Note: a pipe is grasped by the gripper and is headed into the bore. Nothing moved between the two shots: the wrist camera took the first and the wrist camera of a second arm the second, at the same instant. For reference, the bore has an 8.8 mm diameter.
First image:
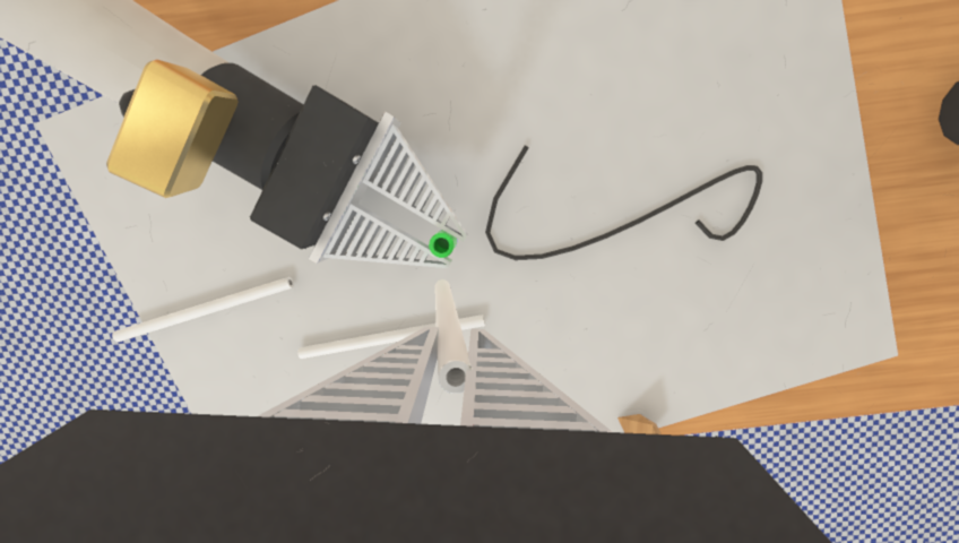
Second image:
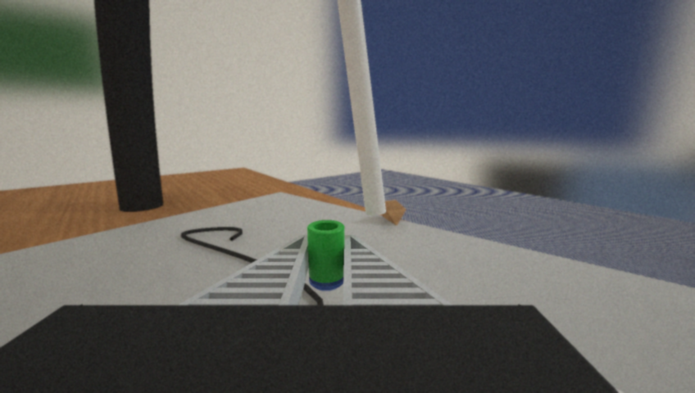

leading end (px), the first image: [442, 286]
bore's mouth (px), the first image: [441, 245]
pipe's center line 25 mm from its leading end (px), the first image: [443, 294]
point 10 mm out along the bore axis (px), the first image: [439, 248]
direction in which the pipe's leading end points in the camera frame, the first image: [-0.11, -0.12, 0.99]
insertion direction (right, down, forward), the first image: [0.03, -0.19, 0.98]
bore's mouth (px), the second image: [325, 225]
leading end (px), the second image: [375, 212]
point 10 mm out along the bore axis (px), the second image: [325, 199]
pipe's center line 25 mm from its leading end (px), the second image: [368, 151]
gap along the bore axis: 1.1 mm
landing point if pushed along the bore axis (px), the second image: [375, 215]
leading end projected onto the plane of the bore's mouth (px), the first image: [442, 286]

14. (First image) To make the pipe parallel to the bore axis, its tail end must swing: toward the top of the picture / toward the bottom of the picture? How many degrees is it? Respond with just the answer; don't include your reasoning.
4.5° down

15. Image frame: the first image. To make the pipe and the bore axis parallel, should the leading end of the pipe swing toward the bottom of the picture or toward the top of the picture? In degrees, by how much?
4.5° up

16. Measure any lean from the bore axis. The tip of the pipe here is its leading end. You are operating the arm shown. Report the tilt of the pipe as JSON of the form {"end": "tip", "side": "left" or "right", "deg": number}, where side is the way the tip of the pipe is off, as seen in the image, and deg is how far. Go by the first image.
{"end": "tip", "side": "left", "deg": 8.0}

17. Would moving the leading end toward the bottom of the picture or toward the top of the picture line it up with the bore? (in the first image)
up

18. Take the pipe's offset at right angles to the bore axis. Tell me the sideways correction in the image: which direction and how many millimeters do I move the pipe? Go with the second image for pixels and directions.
Left, 19.4 mm

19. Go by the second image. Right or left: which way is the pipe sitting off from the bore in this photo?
right
